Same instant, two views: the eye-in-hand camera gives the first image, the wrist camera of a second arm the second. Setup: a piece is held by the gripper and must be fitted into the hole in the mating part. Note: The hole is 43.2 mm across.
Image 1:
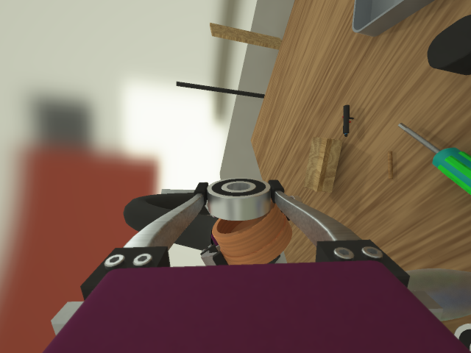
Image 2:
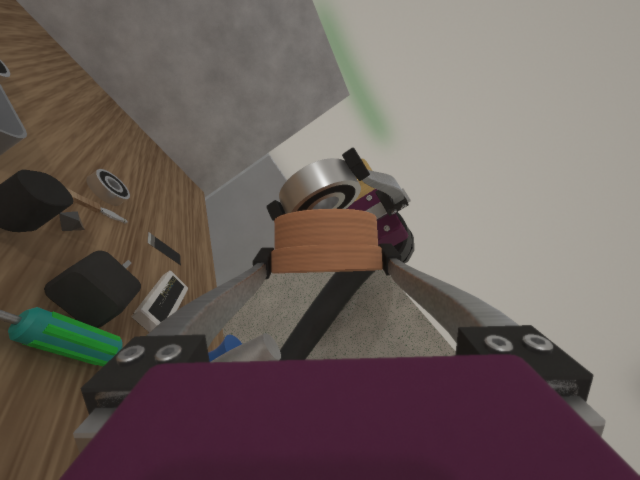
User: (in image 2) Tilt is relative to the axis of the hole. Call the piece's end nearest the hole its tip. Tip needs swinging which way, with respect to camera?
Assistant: Away from the camera.
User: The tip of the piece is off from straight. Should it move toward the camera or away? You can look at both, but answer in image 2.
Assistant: away
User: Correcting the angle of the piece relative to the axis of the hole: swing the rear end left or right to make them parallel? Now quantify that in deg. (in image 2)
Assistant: right, 23 degrees
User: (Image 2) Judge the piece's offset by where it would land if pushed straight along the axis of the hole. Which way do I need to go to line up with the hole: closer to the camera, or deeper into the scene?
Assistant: Closer to the camera.
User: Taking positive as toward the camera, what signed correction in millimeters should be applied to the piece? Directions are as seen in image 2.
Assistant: +7.2 mm
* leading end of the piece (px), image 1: [239, 206]
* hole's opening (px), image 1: [242, 214]
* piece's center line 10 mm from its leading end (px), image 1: [238, 192]
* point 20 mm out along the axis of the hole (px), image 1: [229, 191]
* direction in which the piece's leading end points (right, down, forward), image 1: [0.04, 0.96, 0.27]
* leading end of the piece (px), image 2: [325, 205]
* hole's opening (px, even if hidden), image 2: [325, 220]
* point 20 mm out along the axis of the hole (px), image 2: [323, 182]
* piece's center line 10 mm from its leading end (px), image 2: [317, 190]
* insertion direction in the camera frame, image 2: [0.03, 0.99, -0.12]
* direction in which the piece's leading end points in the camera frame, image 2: [0.42, 0.86, -0.30]
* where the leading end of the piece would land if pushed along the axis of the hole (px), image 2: [326, 222]
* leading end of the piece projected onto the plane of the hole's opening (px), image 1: [245, 217]
